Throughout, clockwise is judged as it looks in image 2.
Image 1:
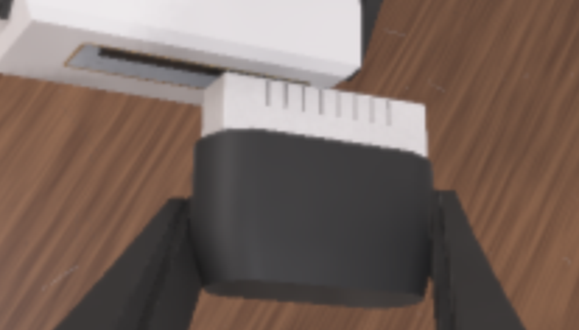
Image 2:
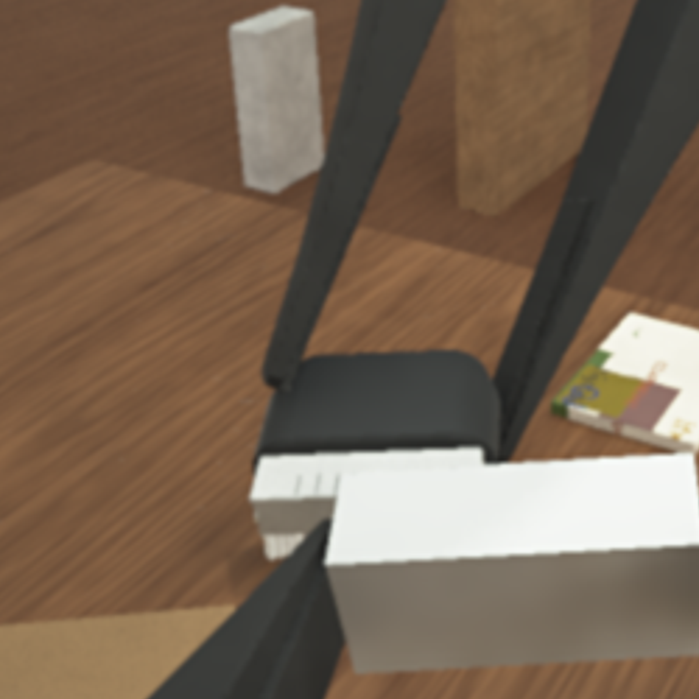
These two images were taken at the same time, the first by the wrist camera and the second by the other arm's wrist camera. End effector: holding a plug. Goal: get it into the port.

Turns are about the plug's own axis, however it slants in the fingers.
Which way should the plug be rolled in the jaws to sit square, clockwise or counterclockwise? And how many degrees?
Clockwise, 31 degrees
